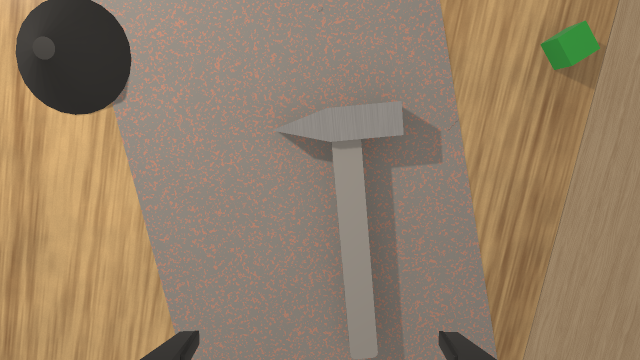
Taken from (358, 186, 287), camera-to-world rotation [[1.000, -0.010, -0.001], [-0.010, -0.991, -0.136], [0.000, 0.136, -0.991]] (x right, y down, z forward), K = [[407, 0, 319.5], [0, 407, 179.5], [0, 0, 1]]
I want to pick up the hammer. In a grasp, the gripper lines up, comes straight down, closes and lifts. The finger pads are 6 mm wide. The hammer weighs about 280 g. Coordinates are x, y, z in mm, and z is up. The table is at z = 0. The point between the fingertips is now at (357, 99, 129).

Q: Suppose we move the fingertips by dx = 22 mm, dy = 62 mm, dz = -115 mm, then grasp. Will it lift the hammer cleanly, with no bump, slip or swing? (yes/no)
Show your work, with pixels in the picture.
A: Open fingertips: (277, 161) and (424, 161)
Their height above the table: 14 mm
Way in: clear.
The fingers overlap it by 3 mm from their tips.
Width at the pads: 19 mm
Once gripped, the pads press on it about 5° from head-on.
Weight: about 280 g
Center of mass: (349, 137), 16 mm horizontally from the middle of where it's gripped
The pads can hold that.
Answer: yes

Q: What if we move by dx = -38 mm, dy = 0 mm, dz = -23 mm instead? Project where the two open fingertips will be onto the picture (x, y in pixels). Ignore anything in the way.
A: (132, 312) and (342, 313)

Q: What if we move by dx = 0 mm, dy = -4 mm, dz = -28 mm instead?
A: (216, 313) and (420, 314)

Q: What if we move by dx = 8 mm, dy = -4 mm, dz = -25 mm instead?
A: (232, 317) and (440, 317)

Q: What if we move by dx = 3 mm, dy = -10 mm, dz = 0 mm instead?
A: (208, 358) and (444, 358)

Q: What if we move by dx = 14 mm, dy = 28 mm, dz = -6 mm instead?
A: (234, 266) and (470, 267)

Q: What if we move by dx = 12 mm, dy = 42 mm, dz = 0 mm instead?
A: (225, 238) and (472, 239)

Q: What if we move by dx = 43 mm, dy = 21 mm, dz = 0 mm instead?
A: (302, 287) and (545, 288)
